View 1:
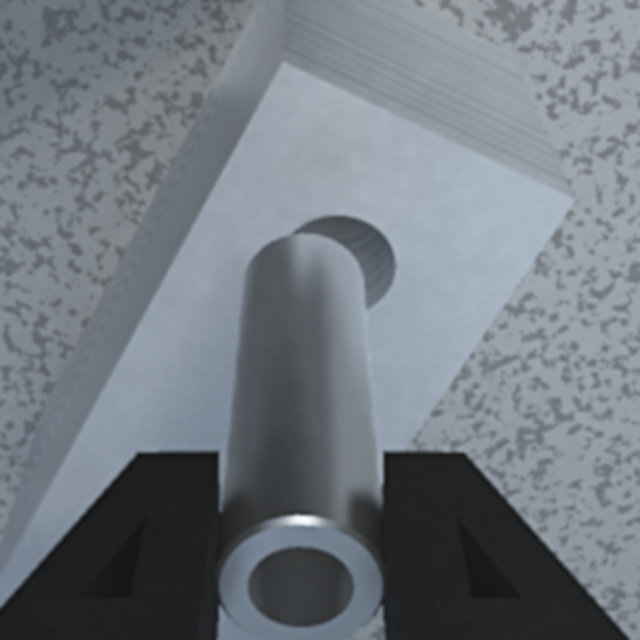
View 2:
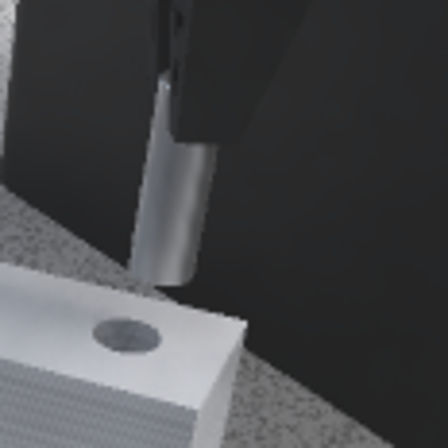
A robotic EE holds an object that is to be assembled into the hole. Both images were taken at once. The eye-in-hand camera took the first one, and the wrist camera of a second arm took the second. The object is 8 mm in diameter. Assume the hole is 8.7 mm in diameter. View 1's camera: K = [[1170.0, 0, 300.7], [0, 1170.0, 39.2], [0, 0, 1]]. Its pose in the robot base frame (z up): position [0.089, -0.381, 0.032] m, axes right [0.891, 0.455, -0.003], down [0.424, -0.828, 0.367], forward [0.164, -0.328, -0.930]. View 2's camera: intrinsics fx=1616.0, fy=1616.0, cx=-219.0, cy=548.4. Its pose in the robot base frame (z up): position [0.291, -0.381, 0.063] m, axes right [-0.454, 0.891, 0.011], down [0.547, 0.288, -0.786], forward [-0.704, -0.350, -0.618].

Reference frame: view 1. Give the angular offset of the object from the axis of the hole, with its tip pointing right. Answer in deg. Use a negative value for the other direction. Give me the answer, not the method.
0
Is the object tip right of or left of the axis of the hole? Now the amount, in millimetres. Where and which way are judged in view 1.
Left, 2 mm
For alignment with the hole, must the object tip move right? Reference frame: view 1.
Yes
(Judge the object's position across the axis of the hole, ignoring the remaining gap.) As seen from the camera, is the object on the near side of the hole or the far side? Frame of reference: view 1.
near
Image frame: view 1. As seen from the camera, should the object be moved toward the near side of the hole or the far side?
far
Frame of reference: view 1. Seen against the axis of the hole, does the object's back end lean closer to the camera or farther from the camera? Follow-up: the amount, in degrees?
0°
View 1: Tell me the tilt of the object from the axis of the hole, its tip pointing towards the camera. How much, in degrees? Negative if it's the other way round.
0
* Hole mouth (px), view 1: (337, 267)
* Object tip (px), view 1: (303, 286)
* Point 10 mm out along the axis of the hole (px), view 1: (340, 351)
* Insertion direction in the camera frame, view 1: [0.00, -0.37, 0.93]
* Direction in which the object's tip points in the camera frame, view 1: [0.01, -0.36, 0.93]
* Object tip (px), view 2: (160, 271)
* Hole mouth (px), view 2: (126, 335)
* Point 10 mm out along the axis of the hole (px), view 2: (138, 265)
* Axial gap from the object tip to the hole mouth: 8 mm
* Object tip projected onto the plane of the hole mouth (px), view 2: (151, 326)
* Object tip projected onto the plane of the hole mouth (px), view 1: (303, 224)
